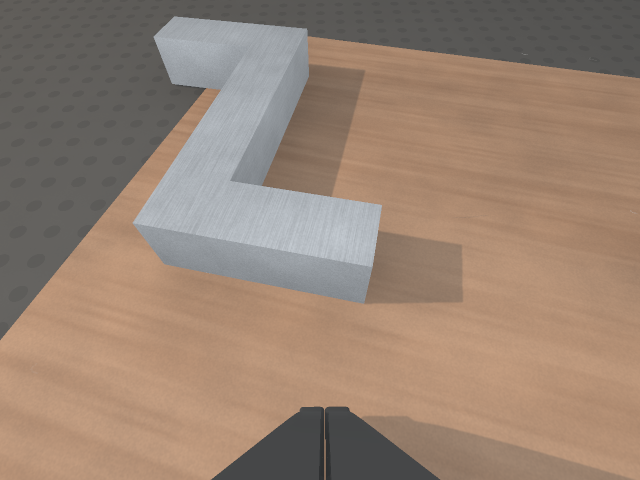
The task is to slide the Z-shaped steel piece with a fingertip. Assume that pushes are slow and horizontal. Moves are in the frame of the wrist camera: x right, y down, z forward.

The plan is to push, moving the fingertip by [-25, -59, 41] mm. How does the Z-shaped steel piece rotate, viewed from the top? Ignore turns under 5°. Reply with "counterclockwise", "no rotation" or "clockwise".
no rotation

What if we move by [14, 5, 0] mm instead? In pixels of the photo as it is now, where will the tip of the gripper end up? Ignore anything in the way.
[377, 440]

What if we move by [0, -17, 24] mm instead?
[323, 334]

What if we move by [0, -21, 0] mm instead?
[324, 345]

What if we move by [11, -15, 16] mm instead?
[358, 347]
